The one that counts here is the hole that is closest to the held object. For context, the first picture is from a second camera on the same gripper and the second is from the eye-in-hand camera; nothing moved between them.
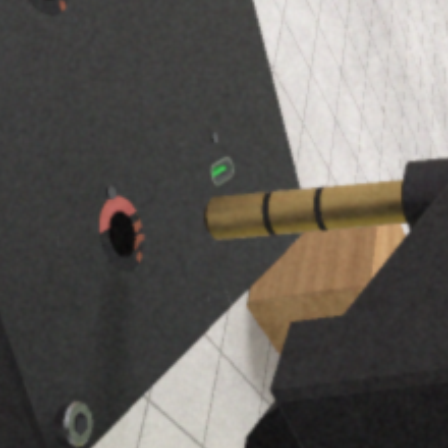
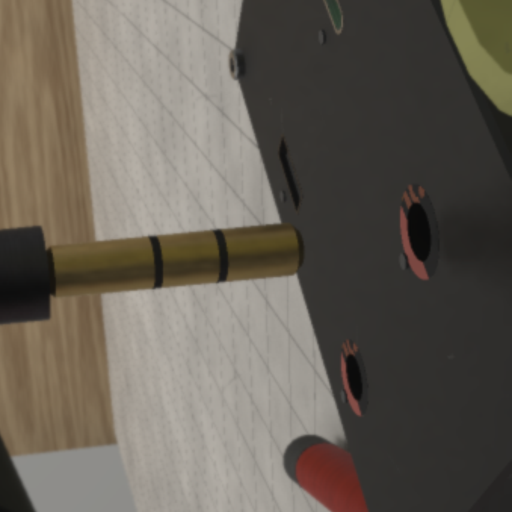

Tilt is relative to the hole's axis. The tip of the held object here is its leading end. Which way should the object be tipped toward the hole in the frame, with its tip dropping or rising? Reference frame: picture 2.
rising

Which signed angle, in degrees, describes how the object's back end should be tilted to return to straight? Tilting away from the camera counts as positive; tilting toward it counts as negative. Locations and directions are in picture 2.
+3°

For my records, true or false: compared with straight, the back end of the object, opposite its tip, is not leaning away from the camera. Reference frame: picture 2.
True

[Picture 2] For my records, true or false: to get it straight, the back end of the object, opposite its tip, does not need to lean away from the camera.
False
